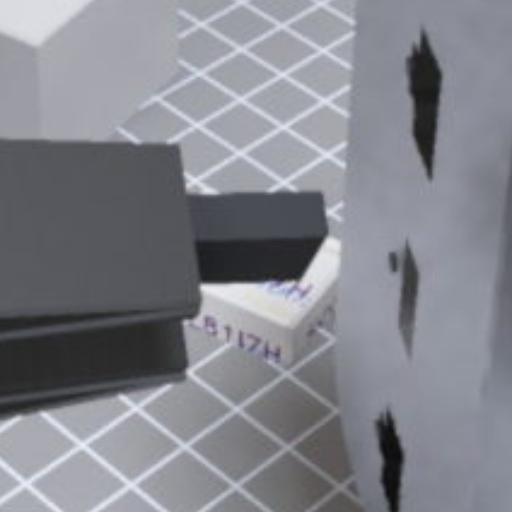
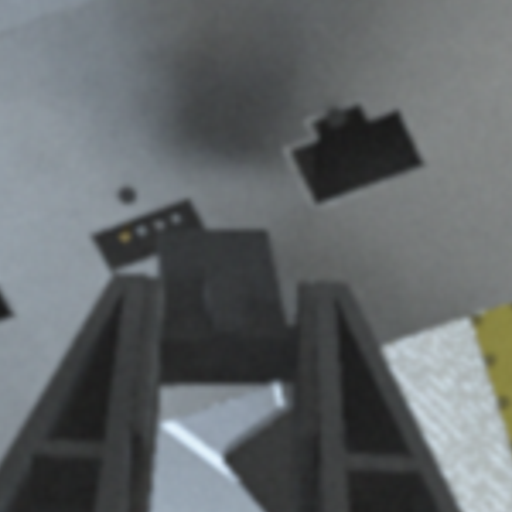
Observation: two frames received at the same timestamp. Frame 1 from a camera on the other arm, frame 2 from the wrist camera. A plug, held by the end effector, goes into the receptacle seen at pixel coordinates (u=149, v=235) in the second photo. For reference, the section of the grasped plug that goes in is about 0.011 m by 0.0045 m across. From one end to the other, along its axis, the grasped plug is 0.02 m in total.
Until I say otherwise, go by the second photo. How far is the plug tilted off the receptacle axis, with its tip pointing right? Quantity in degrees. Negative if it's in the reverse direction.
-6

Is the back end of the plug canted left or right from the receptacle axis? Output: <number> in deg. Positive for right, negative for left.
6

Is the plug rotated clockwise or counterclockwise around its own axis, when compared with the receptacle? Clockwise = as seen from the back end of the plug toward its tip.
Clockwise

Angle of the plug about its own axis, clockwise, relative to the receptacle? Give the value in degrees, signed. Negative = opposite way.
26

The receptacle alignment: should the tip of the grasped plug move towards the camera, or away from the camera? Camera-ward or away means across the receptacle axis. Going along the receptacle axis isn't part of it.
Away

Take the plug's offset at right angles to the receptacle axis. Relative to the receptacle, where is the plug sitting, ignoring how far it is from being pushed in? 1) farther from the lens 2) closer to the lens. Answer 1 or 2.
2

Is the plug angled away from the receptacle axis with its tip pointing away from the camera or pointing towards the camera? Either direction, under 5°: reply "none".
none

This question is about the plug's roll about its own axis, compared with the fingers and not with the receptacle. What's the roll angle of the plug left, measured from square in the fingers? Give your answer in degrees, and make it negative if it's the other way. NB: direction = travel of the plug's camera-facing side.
0

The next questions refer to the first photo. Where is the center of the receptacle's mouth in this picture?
(408, 300)

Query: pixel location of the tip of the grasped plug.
(313, 236)

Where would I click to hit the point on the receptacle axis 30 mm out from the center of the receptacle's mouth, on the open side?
(91, 335)

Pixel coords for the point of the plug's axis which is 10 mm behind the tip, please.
(206, 240)

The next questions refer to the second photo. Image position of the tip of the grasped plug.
(212, 247)

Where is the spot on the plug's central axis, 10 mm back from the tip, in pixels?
(220, 302)

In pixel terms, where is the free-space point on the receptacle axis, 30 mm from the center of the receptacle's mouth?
(129, 415)

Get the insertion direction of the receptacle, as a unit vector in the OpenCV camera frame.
[0.05, -0.38, 0.93]

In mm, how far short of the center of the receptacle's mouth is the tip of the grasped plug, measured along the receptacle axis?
9 mm

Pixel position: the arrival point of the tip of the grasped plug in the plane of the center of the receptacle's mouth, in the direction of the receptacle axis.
(214, 198)

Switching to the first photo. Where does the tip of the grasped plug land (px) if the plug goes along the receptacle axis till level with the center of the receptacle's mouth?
(410, 226)
